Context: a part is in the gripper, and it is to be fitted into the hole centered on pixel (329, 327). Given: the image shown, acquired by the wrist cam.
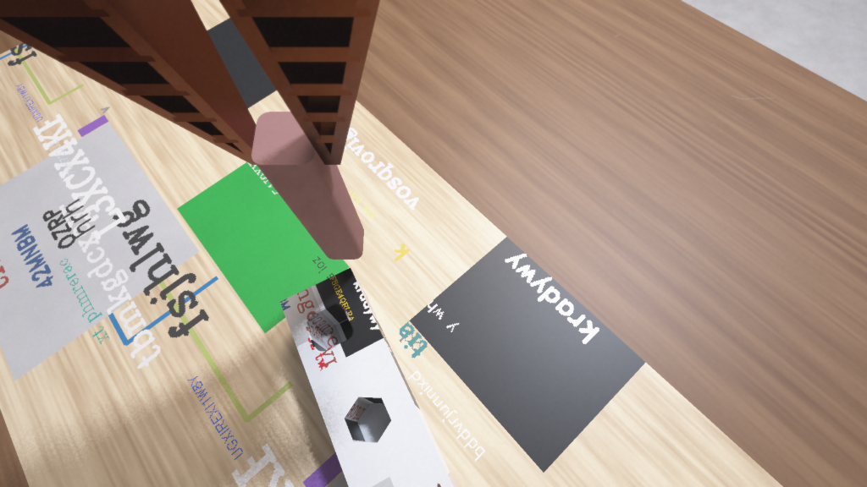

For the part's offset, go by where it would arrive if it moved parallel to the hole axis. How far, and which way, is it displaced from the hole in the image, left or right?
6.4 mm right
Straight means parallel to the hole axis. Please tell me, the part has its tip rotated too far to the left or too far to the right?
Too far to the left.
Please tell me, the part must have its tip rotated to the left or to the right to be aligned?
To the right.
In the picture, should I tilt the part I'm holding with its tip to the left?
No
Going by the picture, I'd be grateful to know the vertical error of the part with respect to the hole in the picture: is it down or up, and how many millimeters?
Up, 34.0 mm
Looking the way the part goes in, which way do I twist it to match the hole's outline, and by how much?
Counterclockwise, 28°
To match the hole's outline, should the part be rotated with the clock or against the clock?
against
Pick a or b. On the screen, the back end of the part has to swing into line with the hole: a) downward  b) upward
b
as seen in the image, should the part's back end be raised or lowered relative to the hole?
it should be raised.
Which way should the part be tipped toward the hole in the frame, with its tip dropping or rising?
dropping
